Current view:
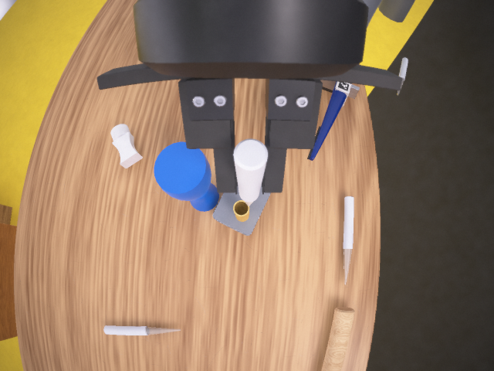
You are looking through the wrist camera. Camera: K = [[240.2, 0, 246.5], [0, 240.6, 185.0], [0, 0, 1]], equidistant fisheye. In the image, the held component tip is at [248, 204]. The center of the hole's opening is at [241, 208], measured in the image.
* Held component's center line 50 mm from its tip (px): [249, 190]
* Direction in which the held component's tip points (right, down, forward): [0.00, 0.24, 0.97]
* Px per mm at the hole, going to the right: 1.1
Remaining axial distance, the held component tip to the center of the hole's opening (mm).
Can't tell exactly from nearly end-on: probably 8 to 31 mm. A look from the side would help.
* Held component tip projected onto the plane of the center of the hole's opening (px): [248, 209]
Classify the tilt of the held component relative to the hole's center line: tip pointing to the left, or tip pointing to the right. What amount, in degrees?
0°
